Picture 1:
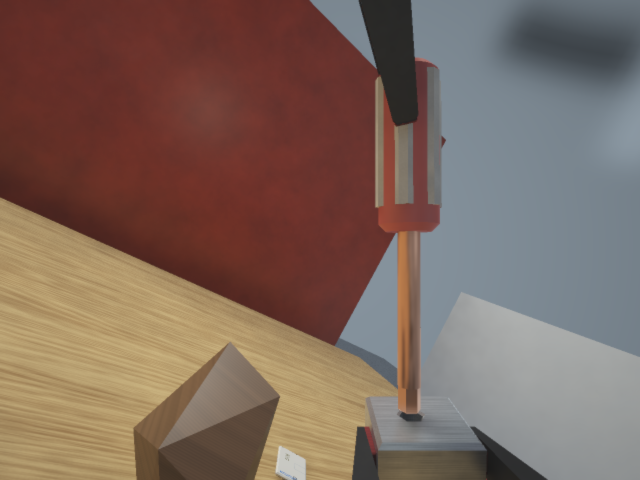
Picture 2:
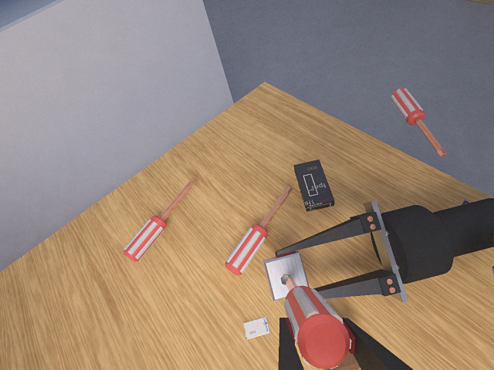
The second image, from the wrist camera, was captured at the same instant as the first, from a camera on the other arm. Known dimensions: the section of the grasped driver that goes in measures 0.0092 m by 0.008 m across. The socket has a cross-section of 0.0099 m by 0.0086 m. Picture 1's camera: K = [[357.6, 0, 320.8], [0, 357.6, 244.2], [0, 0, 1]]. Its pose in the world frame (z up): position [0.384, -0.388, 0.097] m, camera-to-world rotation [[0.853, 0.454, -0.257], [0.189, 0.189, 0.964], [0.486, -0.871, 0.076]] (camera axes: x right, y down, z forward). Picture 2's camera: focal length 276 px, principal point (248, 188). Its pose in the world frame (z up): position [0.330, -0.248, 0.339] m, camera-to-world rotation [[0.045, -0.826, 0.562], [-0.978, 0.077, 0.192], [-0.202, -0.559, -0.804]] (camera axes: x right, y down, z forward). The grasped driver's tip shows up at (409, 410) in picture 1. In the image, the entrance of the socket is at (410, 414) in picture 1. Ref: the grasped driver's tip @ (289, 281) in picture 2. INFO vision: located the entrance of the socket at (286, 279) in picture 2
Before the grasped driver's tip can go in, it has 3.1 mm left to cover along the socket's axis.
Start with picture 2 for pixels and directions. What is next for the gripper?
Tilt the grasped driver's back end 4° right, pivoting on its tip. Shift the grasped driver 3 mm left and 1 mm toward the top of the picture. Then push it straight in.
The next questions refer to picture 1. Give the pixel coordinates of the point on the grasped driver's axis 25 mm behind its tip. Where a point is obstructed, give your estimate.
(409, 348)
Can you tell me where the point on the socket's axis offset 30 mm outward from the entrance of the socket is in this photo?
(412, 343)
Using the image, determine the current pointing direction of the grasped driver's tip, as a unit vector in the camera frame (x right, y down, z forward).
[0.00, 1.00, -0.02]
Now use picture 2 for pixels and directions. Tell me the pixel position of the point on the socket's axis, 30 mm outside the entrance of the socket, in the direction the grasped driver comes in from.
(292, 286)
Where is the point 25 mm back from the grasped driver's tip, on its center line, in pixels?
(292, 287)
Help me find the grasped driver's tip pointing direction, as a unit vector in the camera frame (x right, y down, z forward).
[0.03, 0.12, 0.99]
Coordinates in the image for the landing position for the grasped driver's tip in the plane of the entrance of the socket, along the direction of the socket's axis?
(288, 280)
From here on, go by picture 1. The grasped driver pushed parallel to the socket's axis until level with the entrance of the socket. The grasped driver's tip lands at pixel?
(409, 417)
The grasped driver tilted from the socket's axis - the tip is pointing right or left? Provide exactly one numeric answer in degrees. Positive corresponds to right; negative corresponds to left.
1
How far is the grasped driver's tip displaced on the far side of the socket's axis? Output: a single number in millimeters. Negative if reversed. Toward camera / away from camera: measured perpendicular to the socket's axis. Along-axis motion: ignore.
-3
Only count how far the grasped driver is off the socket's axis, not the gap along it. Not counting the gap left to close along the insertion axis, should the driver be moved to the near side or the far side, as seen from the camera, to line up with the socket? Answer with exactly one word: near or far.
far
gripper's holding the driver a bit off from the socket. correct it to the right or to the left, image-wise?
to the right
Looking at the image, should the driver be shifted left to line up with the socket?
No
